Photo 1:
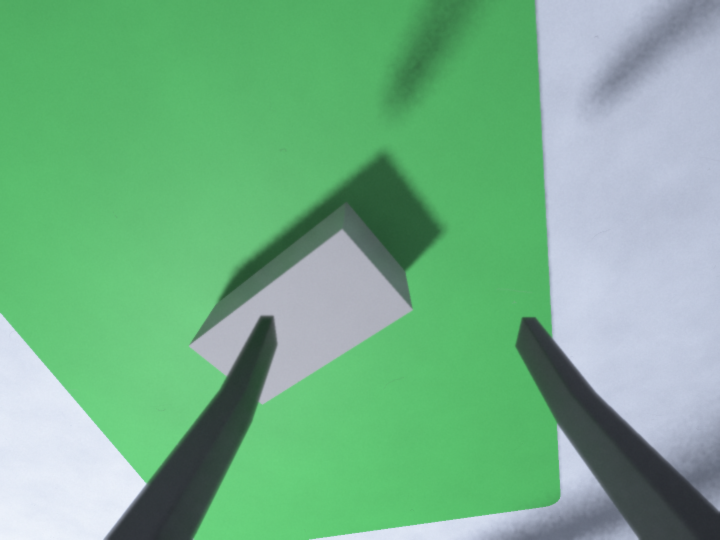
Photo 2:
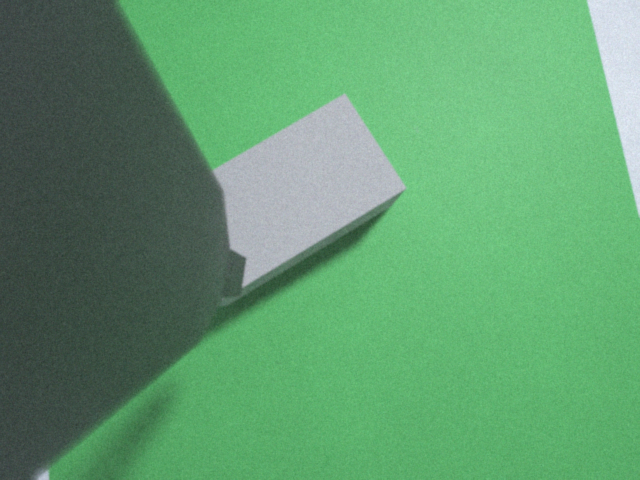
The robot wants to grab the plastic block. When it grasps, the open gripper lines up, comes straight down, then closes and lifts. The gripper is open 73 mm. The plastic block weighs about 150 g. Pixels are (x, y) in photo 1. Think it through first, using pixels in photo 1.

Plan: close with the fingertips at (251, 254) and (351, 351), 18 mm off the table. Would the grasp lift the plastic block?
Way in: clear.
The fingers overlap it by 18 mm from their tips.
Width at the pads: 48 mm
Once gripped, the pads press on it head-on.
Weight: about 150 g
Center of mass: (302, 307), 1 mm horizontally from the middle of where it's gripped
The pads can hold that.
Answer: Yes
